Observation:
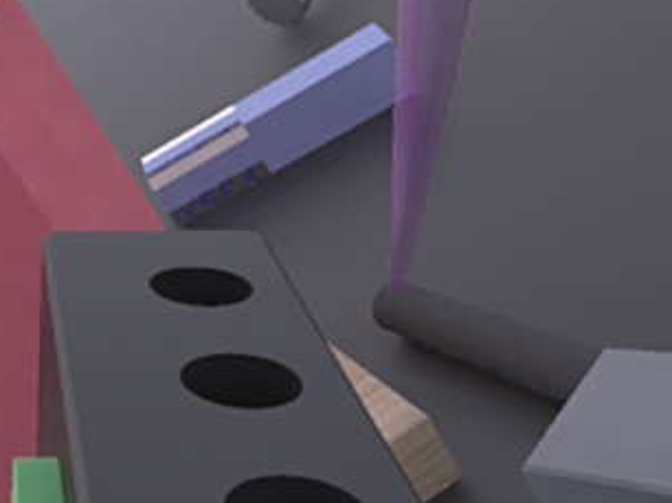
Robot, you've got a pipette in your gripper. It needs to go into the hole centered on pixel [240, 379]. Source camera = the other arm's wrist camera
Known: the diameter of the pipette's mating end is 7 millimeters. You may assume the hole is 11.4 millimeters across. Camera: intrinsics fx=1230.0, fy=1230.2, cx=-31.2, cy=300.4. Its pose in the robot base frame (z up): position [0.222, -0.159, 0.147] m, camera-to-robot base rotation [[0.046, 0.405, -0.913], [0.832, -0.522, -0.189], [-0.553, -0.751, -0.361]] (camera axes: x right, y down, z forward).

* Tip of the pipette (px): (396, 290)
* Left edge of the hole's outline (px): (180, 371)
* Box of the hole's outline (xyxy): [179, 353, 302, 409]
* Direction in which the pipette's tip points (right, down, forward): [0.03, 0.90, 0.43]
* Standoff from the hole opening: 11 mm
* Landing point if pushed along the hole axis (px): (378, 406)
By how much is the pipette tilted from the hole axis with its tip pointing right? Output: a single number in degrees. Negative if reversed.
+1.3
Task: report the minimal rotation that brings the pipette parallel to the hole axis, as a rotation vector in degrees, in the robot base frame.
[-2, -1, 1]
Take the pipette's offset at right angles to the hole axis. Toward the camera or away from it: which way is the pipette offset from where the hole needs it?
Toward
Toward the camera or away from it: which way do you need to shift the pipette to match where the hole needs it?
Away
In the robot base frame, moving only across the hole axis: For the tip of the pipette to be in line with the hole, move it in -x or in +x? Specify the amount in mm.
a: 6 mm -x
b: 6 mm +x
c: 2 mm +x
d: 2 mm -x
a
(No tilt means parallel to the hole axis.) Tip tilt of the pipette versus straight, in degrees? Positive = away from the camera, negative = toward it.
+2.0°
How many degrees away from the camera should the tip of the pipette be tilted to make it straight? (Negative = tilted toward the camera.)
-2.0°
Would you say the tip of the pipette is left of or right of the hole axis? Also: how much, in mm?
Right, 12 mm
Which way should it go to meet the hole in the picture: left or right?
Left
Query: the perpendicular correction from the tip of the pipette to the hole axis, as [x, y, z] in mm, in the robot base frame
[-5.6, -9.3, 6.2]
